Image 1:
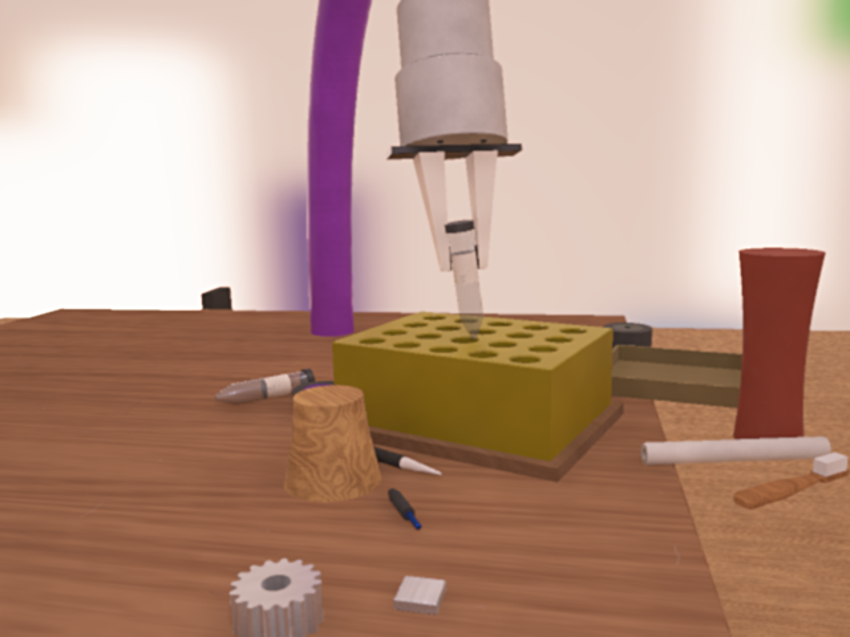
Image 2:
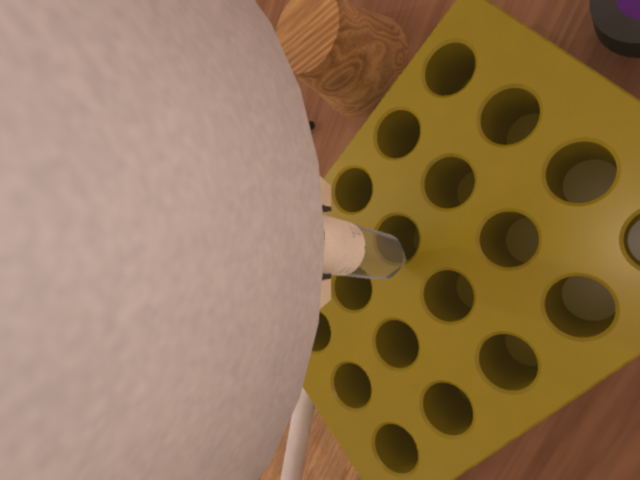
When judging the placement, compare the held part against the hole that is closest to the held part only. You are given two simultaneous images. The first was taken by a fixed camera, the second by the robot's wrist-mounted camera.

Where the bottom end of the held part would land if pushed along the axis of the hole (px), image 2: x=401, y=260
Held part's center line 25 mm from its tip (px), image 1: x=470, y=307
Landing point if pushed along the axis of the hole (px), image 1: x=474, y=338
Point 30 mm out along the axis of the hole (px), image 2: x=359, y=238

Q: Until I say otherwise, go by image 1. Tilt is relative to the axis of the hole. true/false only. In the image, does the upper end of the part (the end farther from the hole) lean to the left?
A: true

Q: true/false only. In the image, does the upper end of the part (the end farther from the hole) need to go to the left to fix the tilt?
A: false

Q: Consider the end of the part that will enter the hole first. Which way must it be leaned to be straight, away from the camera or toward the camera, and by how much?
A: Toward the camera, 2°
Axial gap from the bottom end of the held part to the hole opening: 0.4 mm

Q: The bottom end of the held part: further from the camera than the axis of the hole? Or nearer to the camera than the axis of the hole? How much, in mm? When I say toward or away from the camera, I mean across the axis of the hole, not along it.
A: 5.5 mm further

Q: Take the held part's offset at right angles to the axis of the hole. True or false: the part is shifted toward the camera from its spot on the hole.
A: False
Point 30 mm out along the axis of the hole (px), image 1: x=463, y=302
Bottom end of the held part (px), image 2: x=401, y=260
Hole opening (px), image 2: x=395, y=239
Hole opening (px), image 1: x=464, y=339
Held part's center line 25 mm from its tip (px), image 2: x=372, y=254
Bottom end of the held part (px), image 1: x=474, y=337

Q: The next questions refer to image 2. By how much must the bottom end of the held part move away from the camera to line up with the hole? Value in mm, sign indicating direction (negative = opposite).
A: 2.5

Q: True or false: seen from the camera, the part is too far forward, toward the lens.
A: True
